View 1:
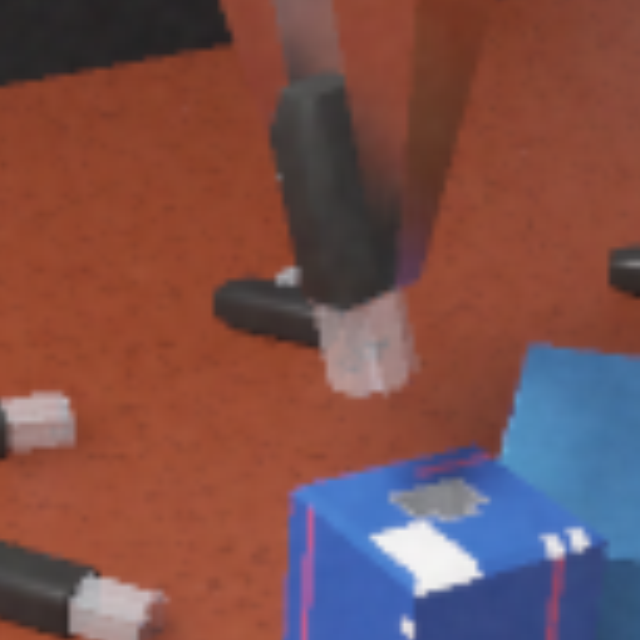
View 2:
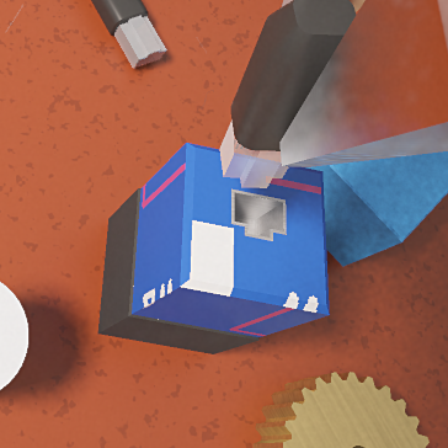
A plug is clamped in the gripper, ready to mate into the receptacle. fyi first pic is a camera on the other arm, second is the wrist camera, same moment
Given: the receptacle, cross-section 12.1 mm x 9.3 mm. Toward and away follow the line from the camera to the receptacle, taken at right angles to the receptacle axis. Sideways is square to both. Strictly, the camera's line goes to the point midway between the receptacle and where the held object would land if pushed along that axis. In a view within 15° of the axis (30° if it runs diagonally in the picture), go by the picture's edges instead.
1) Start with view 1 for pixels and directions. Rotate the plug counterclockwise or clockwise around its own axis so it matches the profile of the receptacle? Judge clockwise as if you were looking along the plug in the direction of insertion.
Clockwise
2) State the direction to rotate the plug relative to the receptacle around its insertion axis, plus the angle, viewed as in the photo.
clockwise, 6°
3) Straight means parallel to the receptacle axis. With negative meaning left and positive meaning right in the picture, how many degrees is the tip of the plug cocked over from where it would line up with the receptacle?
13°
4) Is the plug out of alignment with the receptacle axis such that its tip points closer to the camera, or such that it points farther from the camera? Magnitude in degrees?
2 degrees farther
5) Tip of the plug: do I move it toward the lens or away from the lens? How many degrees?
Toward the lens, 2°
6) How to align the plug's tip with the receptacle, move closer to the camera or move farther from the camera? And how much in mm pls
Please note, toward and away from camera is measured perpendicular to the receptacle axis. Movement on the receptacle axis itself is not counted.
8.0 mm farther
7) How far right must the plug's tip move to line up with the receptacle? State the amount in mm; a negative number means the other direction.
11.1
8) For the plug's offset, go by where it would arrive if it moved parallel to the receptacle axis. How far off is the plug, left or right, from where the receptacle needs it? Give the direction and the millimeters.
11.1 mm left
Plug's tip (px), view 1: [374, 378]
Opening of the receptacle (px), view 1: [438, 499]
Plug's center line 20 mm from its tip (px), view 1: [350, 256]
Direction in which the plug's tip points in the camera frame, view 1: [0.16, 0.85, 0.50]
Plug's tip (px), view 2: [250, 164]
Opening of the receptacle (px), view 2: [258, 211]
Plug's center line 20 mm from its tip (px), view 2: [277, 110]
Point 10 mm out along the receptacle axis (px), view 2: [279, 198]
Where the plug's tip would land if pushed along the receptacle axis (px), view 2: [203, 200]
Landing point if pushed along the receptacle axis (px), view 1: [364, 518]
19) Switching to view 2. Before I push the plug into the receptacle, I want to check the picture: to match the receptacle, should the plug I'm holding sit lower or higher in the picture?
lower
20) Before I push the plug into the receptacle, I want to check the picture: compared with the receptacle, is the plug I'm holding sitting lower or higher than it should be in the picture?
higher
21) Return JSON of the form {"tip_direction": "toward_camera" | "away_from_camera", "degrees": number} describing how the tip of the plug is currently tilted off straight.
{"tip_direction": "away_from_camera", "degrees": 5}
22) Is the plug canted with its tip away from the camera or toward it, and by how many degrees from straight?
Tip away from the camera, 5°
